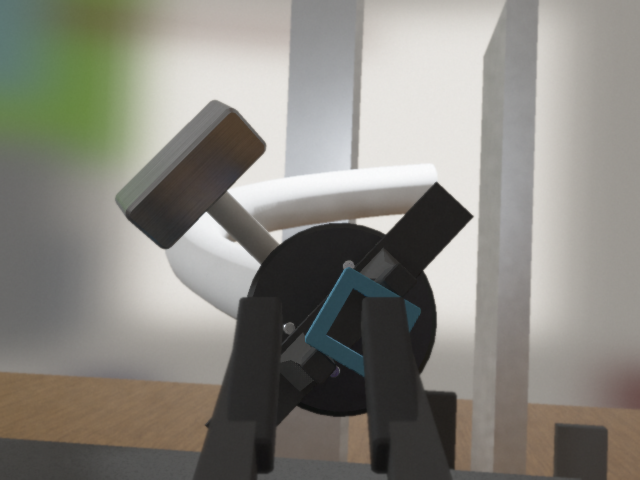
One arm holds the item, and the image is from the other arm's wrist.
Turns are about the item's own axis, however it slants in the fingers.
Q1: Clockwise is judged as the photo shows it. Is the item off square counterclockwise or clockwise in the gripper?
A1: Counterclockwise
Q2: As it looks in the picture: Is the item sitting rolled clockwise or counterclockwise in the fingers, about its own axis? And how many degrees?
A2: Counterclockwise, 13°
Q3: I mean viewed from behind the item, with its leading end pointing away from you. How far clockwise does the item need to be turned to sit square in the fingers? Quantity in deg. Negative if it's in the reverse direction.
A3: -13
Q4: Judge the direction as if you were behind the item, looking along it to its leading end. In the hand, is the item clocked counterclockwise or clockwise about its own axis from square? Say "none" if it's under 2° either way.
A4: Clockwise
